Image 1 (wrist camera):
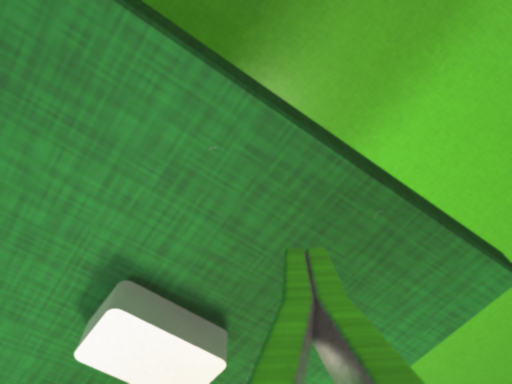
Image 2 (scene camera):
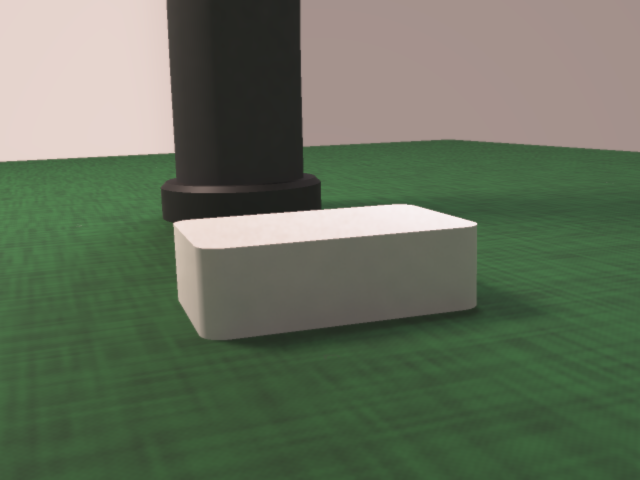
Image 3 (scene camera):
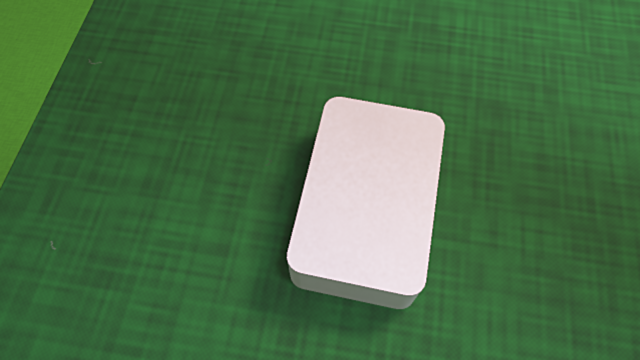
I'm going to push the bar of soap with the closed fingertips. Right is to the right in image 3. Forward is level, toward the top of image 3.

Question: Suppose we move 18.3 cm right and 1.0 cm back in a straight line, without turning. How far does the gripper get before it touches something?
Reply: All the way
